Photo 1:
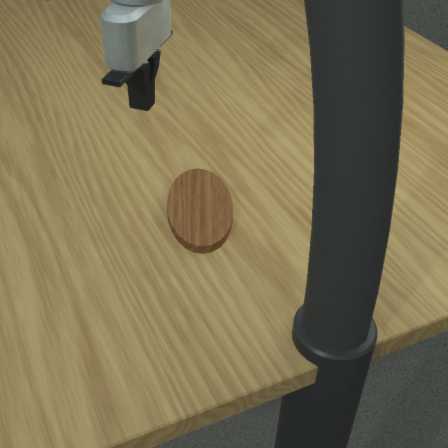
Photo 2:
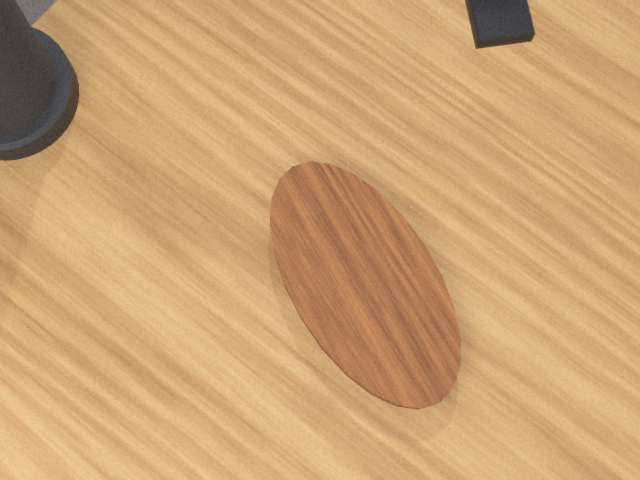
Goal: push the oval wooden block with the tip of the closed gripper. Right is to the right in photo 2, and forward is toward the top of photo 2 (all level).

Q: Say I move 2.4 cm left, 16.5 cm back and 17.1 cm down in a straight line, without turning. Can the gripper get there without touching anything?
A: Yes
